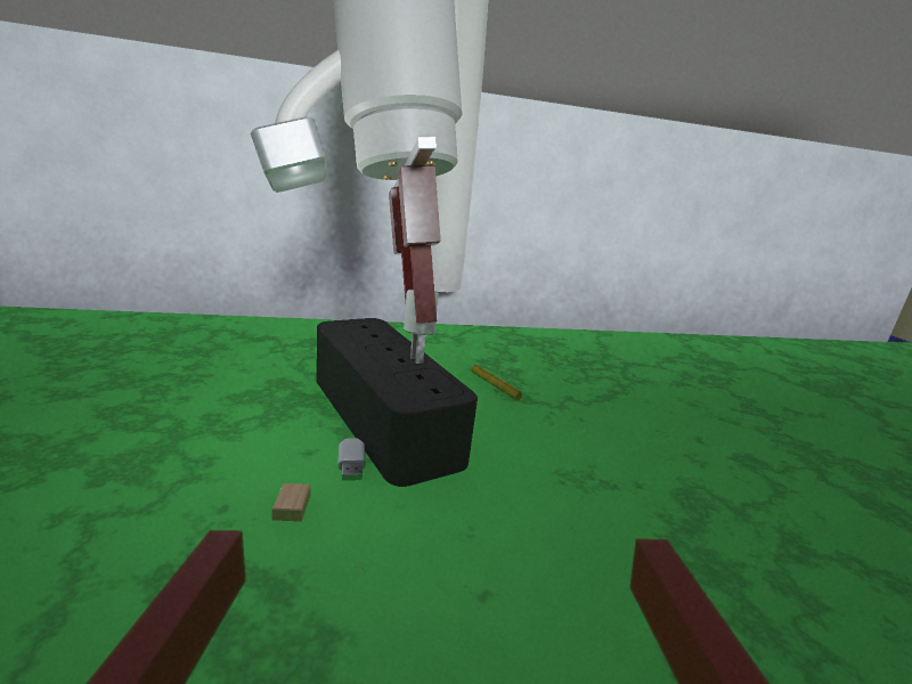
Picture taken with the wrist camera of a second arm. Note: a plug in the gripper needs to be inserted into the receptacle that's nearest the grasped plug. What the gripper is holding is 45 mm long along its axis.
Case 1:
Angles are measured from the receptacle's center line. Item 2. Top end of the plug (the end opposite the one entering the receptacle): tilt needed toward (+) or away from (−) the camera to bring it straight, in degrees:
16°
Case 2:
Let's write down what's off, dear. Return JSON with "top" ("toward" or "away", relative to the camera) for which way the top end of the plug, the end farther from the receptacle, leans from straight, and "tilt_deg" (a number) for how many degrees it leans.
{"top": "away", "tilt_deg": 16}
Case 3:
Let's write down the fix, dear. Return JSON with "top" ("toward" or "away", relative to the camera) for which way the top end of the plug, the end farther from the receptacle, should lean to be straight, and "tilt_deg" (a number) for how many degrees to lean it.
{"top": "toward", "tilt_deg": 16}
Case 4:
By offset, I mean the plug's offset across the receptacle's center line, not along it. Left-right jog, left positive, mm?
-8.9 mm
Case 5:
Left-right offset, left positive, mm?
8.9 mm
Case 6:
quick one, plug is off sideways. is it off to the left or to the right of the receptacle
to the left
